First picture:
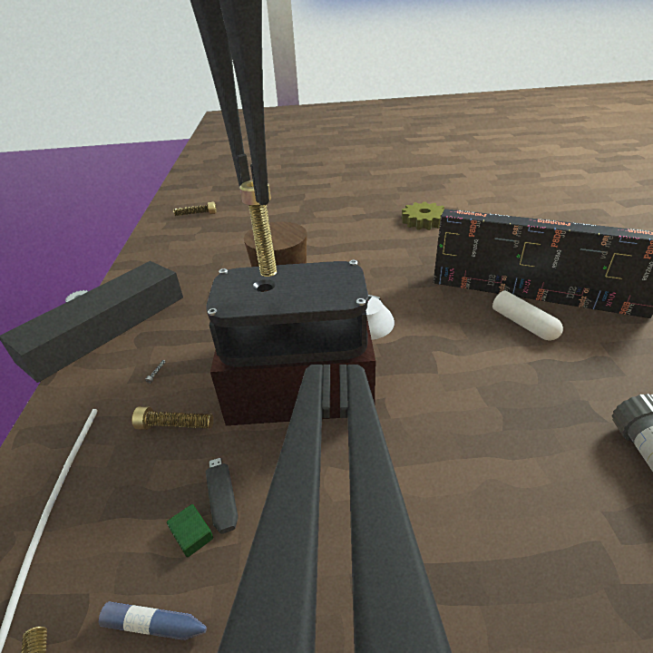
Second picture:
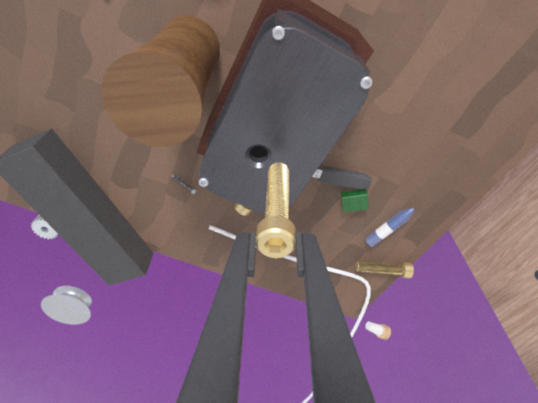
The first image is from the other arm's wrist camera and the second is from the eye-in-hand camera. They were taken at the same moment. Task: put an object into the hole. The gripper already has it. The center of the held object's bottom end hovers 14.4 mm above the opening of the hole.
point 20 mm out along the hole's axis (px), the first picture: (259, 257)
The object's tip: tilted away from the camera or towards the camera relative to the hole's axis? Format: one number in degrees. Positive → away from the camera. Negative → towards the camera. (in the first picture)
-1
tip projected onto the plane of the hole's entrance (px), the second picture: (278, 155)
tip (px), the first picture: (268, 272)
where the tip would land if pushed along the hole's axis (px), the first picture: (271, 293)
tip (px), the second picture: (278, 170)
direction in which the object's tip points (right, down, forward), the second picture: [0.04, -0.60, 0.80]
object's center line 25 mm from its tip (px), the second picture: (277, 200)
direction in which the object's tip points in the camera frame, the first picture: [0.07, 0.80, 0.60]
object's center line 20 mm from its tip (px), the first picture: (263, 242)
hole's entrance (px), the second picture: (258, 156)
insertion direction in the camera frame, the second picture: [0.02, -0.60, 0.80]
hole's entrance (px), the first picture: (264, 285)
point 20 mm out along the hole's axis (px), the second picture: (256, 177)
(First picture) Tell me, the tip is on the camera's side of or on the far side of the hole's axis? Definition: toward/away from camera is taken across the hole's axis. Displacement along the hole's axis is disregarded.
camera's side
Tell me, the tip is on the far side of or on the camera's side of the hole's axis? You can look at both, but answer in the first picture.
camera's side
